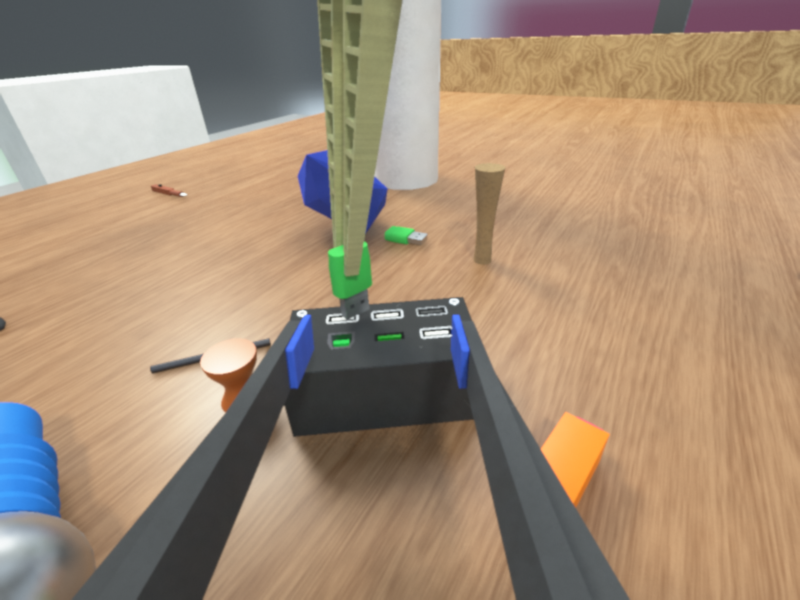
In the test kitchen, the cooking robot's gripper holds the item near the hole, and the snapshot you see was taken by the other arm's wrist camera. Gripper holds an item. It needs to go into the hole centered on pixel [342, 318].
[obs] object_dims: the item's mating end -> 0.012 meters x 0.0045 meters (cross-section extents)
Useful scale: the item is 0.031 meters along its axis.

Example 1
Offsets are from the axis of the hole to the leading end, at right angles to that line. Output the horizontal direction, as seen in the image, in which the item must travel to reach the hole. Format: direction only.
left

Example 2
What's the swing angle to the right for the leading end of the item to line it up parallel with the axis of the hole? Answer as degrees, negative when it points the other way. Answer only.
0

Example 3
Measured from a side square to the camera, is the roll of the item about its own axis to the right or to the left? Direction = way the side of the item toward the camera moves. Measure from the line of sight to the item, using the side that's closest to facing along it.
Right

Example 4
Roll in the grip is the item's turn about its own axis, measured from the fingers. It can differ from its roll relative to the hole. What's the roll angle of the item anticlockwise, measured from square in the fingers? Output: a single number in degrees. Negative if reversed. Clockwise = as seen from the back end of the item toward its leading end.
15

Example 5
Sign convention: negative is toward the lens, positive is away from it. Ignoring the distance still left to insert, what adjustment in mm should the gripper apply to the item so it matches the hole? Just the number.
2

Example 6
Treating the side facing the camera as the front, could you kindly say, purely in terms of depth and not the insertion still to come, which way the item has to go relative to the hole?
Toward the back

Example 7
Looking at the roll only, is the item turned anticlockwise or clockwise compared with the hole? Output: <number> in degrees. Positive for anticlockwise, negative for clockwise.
35

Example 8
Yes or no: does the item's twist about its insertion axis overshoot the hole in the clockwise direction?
No
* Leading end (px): [355, 312]
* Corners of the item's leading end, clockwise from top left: [341, 316], [364, 305], [370, 309], [347, 320]
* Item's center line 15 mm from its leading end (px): [352, 283]
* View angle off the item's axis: 55°
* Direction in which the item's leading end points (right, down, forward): [0.03, 0.83, 0.55]
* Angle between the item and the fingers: 8°
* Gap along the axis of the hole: 4 mm
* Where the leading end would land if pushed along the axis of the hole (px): [356, 319]
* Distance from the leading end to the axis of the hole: 6 mm
